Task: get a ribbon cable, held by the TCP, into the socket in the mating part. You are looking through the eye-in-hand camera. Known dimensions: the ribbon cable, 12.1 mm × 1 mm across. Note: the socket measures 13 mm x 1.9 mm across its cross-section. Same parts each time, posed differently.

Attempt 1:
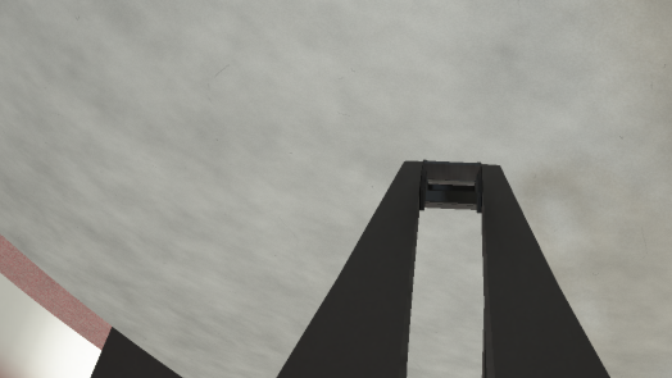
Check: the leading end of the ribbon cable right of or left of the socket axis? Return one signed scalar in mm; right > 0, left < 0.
0
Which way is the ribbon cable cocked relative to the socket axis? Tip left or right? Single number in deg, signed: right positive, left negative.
0
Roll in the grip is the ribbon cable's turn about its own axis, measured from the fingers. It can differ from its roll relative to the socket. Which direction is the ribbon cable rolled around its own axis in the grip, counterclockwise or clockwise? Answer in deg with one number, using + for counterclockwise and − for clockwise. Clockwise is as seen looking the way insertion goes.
0
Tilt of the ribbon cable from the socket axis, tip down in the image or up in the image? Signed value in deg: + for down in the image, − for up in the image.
0
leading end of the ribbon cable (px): (451, 182)

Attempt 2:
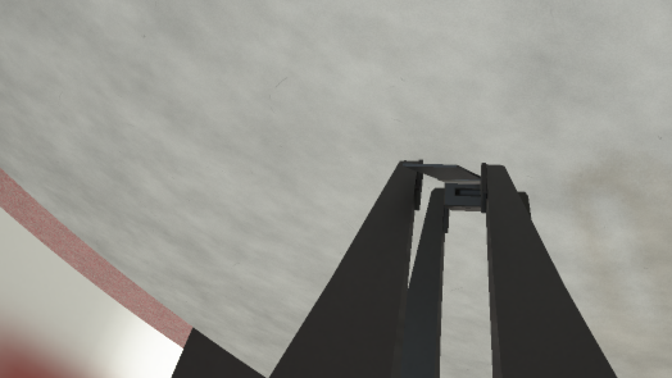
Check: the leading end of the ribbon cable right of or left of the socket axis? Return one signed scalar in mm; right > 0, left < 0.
0
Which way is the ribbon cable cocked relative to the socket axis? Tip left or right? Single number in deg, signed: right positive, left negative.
8
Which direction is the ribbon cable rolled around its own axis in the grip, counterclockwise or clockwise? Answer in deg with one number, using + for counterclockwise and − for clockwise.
0
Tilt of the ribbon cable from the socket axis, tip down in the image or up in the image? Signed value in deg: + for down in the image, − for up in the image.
-1
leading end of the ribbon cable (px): (468, 181)

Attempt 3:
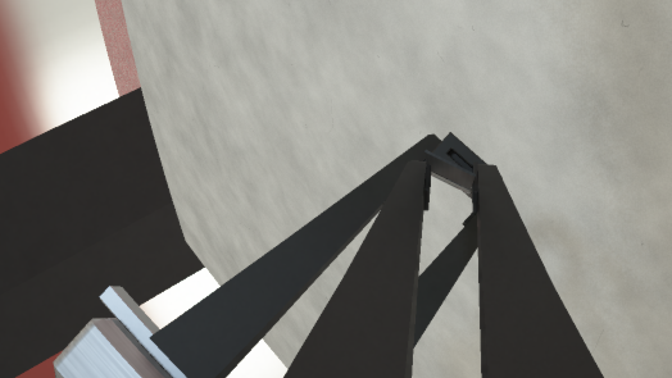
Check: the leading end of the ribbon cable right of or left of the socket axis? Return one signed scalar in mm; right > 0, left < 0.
-5
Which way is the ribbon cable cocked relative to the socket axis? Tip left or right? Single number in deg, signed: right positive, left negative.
0
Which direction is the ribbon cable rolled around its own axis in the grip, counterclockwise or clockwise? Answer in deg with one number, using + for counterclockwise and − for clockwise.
-24
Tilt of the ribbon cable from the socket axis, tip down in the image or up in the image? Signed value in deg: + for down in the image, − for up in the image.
1
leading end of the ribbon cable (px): (449, 182)

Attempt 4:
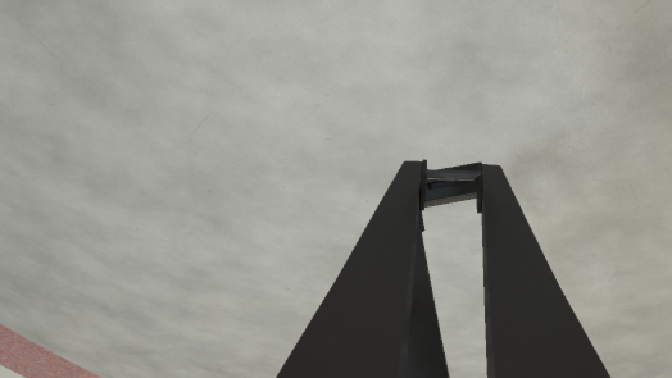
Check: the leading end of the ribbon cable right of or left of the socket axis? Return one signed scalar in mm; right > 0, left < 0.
0
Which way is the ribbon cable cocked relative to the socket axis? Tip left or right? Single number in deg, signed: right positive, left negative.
-1
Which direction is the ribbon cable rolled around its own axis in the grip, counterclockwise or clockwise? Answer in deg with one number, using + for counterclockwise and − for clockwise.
1
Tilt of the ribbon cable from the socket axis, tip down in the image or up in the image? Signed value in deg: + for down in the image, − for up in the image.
-4
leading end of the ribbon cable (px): (450, 178)
